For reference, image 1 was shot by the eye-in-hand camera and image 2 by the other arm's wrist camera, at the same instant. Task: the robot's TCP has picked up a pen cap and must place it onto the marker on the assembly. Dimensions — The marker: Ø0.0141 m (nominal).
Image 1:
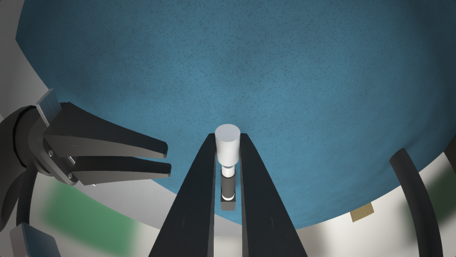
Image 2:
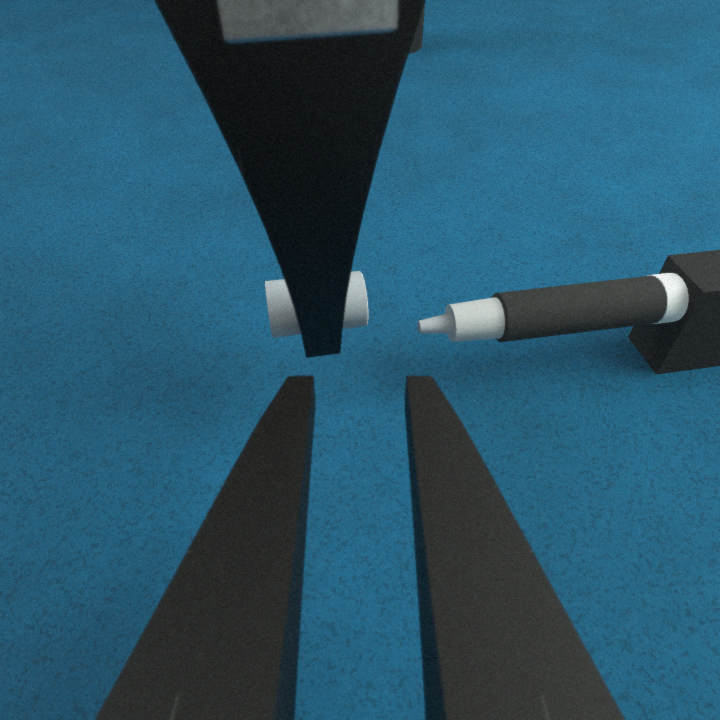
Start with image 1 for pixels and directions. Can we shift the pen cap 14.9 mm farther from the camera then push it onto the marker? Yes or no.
Yes. It's already straight, so go ahead.
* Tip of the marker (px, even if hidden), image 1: (228, 157)
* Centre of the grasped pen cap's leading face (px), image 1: (228, 157)
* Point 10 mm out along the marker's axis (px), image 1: (228, 150)
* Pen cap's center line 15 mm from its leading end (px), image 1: (227, 145)
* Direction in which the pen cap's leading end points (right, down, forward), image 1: [0.02, 0.72, 0.69]
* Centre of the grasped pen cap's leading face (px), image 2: (363, 298)
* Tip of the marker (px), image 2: (419, 327)
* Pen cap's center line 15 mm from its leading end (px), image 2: (315, 304)
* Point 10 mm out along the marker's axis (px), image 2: (389, 330)
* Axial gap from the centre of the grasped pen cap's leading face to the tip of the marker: 19.0 mm
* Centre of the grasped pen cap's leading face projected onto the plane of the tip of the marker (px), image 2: (422, 292)
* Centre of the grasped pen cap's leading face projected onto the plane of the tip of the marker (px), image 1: (228, 170)
